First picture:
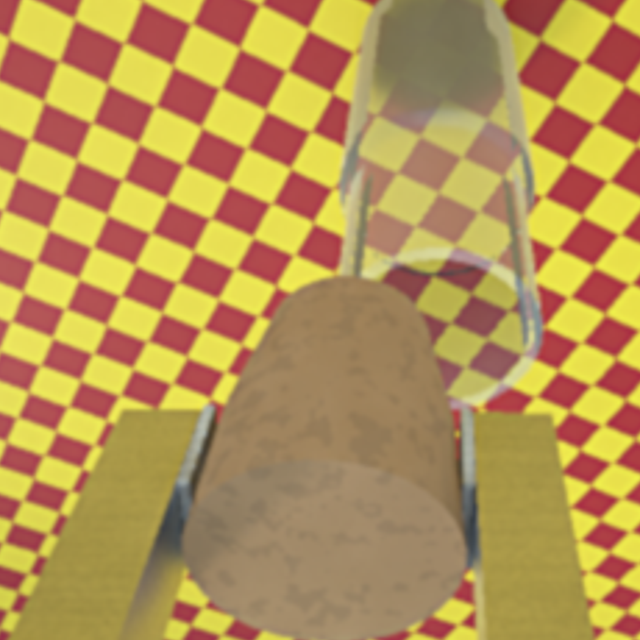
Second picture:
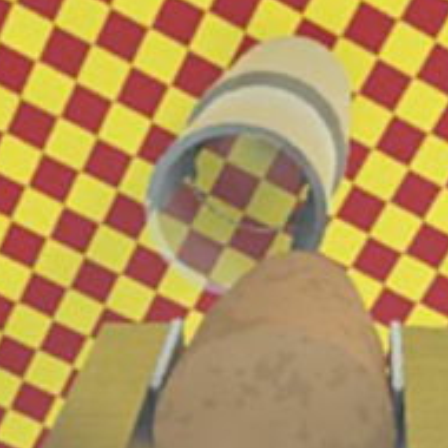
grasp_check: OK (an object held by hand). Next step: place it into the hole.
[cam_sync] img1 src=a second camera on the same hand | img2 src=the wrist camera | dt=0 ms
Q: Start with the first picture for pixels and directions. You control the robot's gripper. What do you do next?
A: Shift the object 14.0 mm right and 12.6 mm away from the camera. Then push it straight in.
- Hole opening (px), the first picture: (437, 333)
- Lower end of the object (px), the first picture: (349, 339)
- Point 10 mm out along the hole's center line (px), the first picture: (437, 373)
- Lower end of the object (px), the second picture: (297, 312)
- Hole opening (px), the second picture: (236, 211)
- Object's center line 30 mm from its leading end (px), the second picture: (281, 401)
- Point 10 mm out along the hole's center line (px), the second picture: (228, 229)
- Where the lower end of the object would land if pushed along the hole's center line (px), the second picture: (304, 274)
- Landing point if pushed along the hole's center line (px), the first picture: (357, 271)
